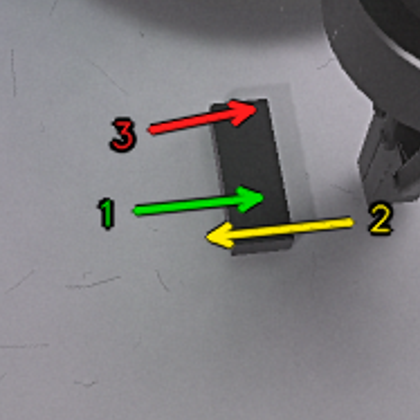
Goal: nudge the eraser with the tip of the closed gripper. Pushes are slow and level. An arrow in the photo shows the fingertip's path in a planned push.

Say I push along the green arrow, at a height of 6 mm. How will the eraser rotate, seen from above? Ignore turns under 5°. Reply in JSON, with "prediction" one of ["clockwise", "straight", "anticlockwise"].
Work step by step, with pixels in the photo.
The push goes from (137, 210) to (258, 197).
In the photo, it goes mostly right.
The center of mass is at (249, 175).
The push's line passes below the center of mass.
Pushing right, below the center of mass, turns it counterclockwise.
Answer: {"prediction": "anticlockwise"}
